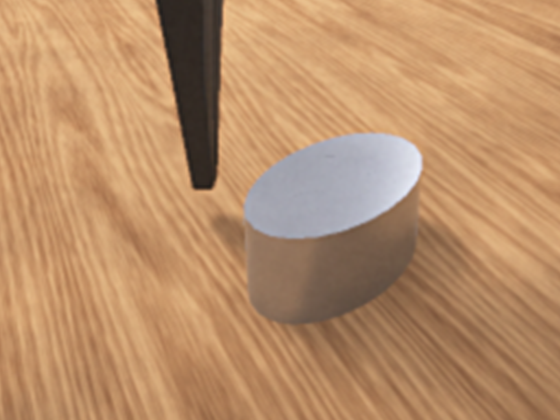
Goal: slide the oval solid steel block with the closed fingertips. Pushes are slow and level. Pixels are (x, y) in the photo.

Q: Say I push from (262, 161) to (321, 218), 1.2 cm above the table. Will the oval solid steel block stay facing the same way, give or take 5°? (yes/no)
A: yes
